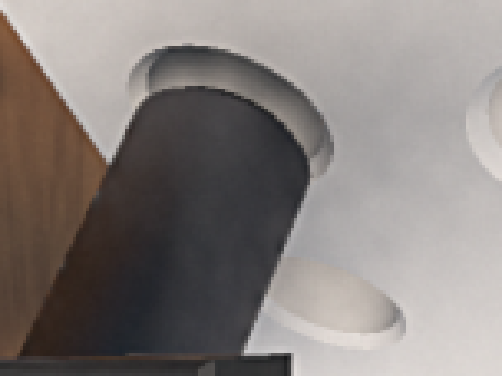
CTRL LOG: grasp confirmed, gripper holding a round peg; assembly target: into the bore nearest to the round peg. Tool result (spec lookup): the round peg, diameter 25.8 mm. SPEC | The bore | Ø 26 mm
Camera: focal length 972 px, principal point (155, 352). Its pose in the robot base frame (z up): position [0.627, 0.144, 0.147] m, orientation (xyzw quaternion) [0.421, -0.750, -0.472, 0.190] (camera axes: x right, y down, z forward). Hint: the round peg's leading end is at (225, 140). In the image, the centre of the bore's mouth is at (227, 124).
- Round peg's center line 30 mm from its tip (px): (144, 327)
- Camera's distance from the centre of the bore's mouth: 13.8 cm
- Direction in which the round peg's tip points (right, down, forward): [0.37, -0.87, 0.33]
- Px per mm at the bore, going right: 7.3
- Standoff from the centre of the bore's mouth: 1.9 mm
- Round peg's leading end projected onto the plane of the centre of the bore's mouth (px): (230, 129)
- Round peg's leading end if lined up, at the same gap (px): (222, 135)
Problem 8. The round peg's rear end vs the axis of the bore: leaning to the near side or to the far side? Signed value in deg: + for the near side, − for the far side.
-0.1
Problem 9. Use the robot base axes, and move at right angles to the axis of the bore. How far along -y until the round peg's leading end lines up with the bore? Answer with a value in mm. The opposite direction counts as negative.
0.1
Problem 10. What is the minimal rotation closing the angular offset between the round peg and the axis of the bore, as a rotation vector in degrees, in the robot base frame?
[-1, 1, 0]
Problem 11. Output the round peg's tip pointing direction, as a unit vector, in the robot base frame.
[-0.05, -0.29, -0.96]
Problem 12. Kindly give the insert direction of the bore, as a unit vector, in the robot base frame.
[-0.06, -0.30, -0.95]
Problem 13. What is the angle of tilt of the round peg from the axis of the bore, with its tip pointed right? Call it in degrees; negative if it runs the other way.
-0.9
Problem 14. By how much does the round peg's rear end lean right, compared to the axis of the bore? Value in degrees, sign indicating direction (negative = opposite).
0.9
